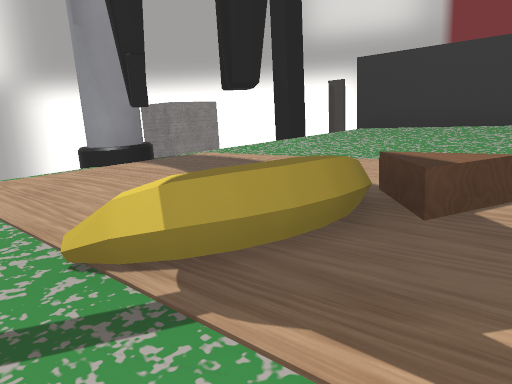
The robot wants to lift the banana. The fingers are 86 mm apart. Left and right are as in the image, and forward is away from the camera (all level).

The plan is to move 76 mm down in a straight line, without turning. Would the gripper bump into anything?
Yes.
